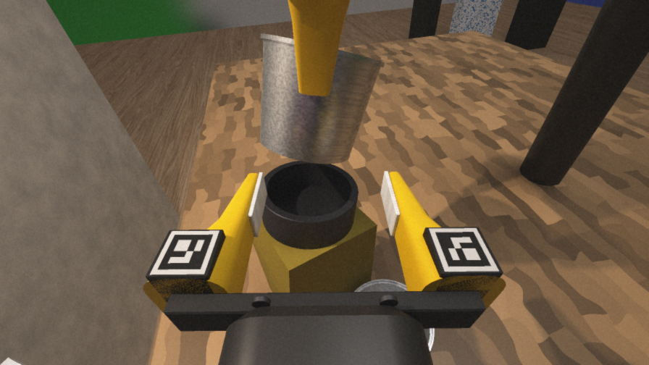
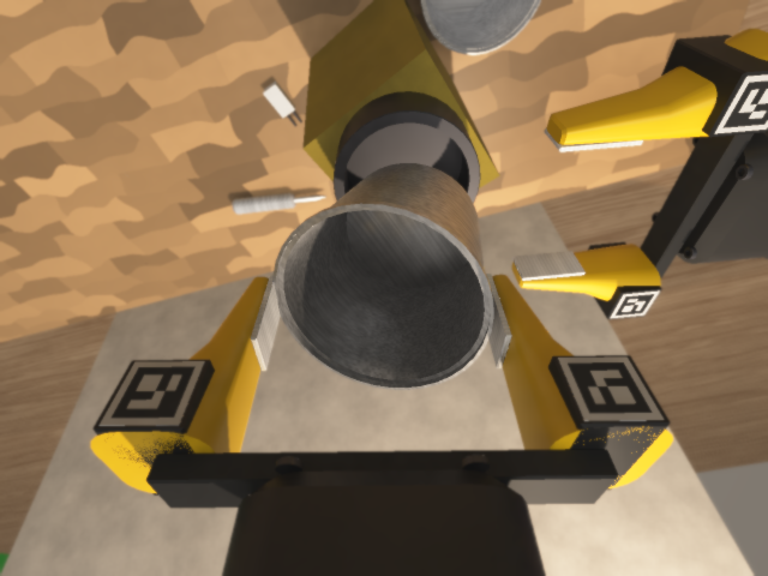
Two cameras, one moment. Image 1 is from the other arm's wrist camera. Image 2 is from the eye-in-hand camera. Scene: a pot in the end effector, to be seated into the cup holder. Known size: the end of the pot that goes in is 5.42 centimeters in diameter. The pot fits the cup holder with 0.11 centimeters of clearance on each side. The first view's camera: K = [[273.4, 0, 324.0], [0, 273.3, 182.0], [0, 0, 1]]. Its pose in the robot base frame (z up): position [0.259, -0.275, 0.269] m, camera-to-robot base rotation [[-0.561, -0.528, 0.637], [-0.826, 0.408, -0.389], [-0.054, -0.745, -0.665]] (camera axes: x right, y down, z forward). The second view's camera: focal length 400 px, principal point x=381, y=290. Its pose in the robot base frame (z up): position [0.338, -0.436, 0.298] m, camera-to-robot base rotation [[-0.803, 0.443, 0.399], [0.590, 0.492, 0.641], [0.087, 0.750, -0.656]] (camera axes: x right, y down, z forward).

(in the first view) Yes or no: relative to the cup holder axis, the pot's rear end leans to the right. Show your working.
Leading end at x=305, y=146
20 mm back along its center line: x=311, y=113
If it were straight, that would be at x=306, y=115
The difference has a component of 5.7 px to the right
At about 1.77 px/mm, that's 5.7 / 1.77 = 3.2 mm
Its rear end leans asin(3.2 / 20) = 9° that way, so its leading end points to the left
=> Yes
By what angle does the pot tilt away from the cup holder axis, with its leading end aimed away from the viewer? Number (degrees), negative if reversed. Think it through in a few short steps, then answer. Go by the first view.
Leading end at x=305, y=146
20 mm back along its center line: x=311, y=113
If it were straight, that would be at x=306, y=115
The difference has a component of 3.3 px away from the viewer
At about 0.73 px/mm, that's 3.3 / 0.73 = 4.5 mm
Its rear end leans asin(4.5 / 20) = 13° that way, so its leading end points toward the viewer
=> -13
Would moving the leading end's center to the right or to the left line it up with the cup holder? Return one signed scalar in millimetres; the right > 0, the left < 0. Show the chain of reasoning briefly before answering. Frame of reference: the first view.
Leading end at x=305, y=146, cup holder at x=309, y=186
Gap along the axis ≈ 30.7 mm
Pushed straight in, it lands at x=304, y=186
Its miss has a component of 4.6 px to the left
Scale that way ≈ 1.49 px/mm
Offset = 4.6 / 1.49 = 3.1 mm
=> 3.1
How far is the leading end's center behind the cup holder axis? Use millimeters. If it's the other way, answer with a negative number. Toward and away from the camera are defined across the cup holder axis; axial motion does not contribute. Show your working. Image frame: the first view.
The first view: leading end at x=305, y=146, cup holder at x=309, y=186
The second view: leading end at x=409, y=231, cup holder at x=406, y=186
Let g be the gap along the axis, d the offset away from the first view's camera, and s the offset to the right in the first view
s ≈ -3.1 mm
In the first view it looks 24.3 mm out along the axis: 0.78 g + 0.62 d + 0.01 s = 24.3
In the second view it looks -0.7 mm across the axis (right is positive): -1.0 d + 0.06 s = -0.7
Solving: g = 30.8 mm, d = 0.5 mm
=> 0.5
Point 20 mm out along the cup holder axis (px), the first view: x=310, y=161
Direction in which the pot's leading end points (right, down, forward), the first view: [-0.21, 0.89, 0.40]
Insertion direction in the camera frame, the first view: [-0.06, 0.79, 0.61]
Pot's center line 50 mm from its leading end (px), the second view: x=380, y=302
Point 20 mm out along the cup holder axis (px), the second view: x=409, y=210
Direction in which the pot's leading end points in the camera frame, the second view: [0.23, -0.55, 0.81]
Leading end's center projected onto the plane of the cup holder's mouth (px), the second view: x=405, y=192
